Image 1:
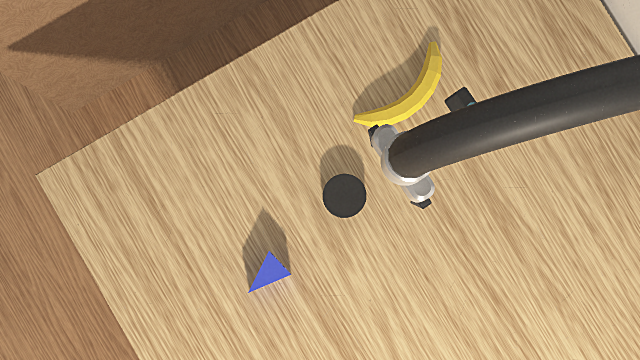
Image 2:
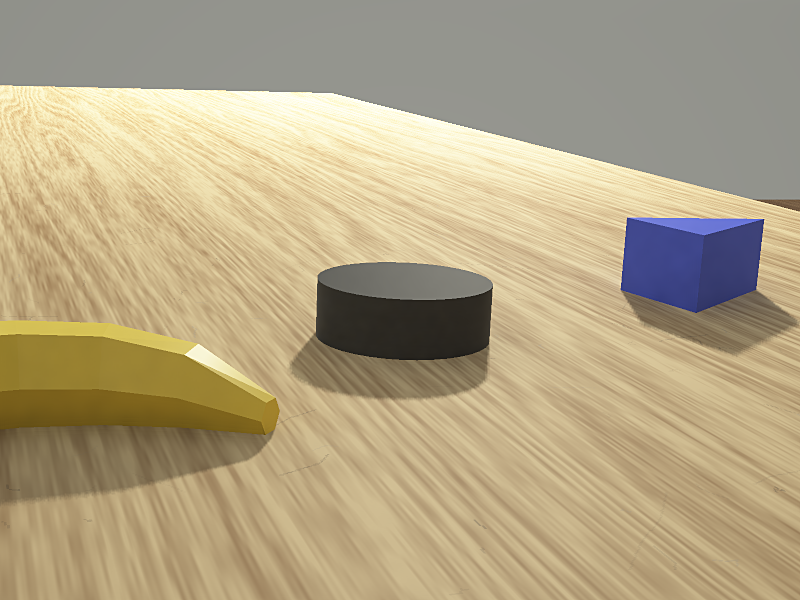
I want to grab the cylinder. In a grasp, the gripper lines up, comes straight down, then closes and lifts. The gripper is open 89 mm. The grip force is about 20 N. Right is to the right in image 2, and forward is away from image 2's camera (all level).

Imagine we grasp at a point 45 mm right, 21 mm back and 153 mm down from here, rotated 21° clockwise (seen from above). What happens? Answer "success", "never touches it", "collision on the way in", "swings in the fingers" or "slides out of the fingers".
collision on the way in
